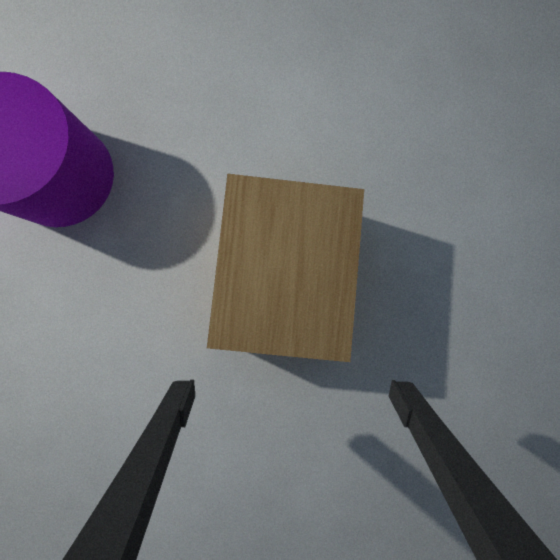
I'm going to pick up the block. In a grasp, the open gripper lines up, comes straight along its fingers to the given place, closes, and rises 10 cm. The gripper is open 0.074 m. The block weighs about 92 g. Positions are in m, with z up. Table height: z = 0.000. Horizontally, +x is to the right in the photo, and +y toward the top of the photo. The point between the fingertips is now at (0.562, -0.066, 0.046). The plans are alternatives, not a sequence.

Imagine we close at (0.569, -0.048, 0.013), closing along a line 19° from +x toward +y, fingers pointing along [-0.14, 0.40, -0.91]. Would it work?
No

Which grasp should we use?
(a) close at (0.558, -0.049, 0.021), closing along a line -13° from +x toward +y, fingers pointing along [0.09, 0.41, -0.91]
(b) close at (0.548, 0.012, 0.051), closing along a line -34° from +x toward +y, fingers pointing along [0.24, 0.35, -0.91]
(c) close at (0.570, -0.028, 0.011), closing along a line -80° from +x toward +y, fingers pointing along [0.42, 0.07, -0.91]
(a)

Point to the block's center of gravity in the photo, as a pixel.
(285, 270)
